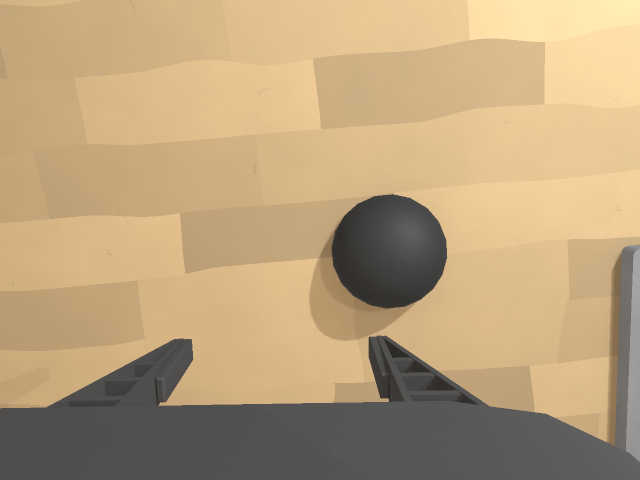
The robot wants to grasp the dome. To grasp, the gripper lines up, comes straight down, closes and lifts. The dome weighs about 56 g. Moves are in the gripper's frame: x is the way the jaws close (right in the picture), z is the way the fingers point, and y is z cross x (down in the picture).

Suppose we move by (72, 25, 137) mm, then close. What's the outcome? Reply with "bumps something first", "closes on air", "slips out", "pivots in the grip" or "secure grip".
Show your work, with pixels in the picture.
Open fingertips: (378, 289) and (456, 288)
Their height above the table: 9 mm
Way in: a finger hits the dome at (383, 294).
Answer: bumps something first
